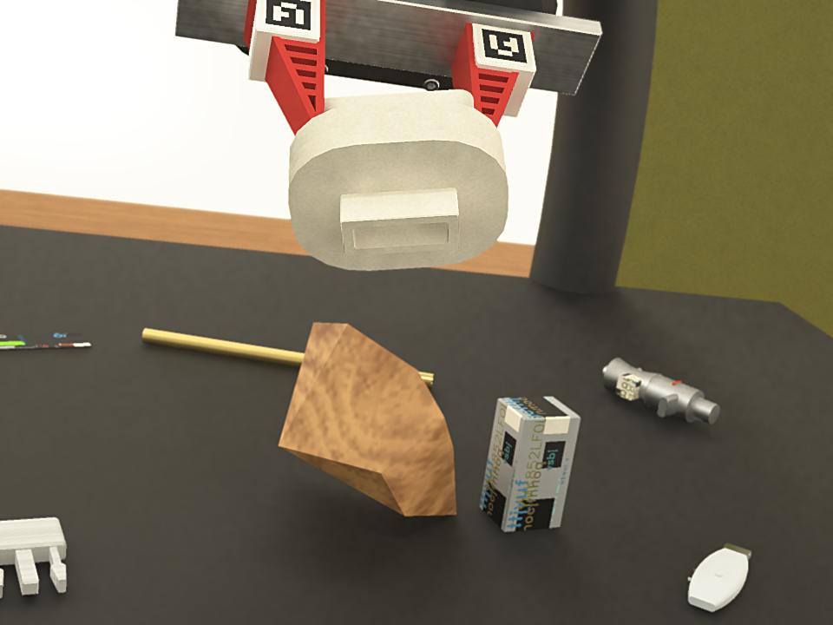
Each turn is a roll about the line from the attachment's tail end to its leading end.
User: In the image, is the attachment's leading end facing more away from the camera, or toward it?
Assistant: Toward

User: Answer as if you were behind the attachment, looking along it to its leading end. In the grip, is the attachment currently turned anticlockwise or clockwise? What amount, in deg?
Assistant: Clockwise, 15.2 degrees
